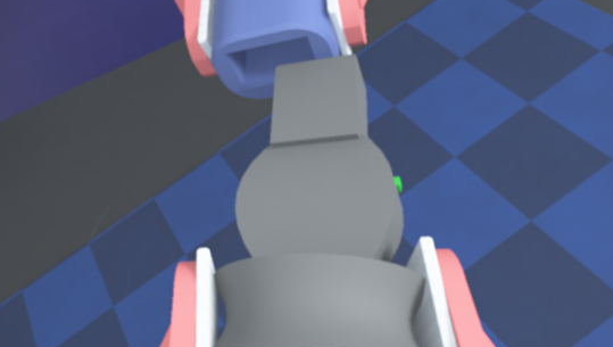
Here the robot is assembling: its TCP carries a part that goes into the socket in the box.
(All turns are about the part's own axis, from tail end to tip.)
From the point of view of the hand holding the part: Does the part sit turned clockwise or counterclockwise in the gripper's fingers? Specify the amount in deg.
Counterclockwise, 17 degrees
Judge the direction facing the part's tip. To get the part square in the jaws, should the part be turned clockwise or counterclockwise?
Counterclockwise
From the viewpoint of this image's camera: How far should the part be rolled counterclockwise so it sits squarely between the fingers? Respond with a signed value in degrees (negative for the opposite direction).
-17
